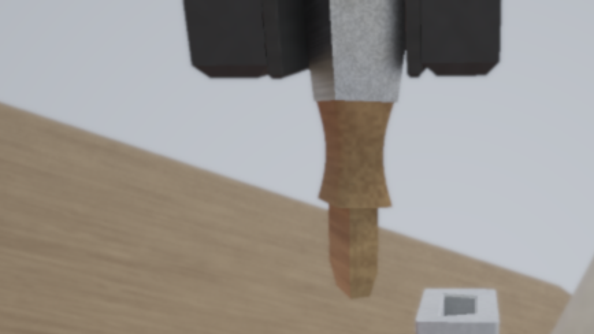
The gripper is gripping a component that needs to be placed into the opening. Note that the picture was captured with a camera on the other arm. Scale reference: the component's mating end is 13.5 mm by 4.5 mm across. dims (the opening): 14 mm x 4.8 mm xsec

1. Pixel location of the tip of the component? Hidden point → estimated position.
(353, 291)

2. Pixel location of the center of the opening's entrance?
(458, 304)

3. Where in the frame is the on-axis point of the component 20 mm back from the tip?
(353, 152)

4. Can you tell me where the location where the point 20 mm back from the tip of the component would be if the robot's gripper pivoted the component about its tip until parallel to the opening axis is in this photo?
(348, 152)

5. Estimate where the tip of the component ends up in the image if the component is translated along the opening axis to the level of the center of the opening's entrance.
(353, 303)

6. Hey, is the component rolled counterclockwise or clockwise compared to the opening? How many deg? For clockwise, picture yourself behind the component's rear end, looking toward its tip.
22° counterclockwise

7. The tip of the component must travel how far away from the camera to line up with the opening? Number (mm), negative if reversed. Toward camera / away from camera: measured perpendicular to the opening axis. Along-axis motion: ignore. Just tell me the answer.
-1.1

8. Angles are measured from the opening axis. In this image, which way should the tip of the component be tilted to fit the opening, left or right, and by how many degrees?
Right, 2 degrees

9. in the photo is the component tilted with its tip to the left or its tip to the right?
left
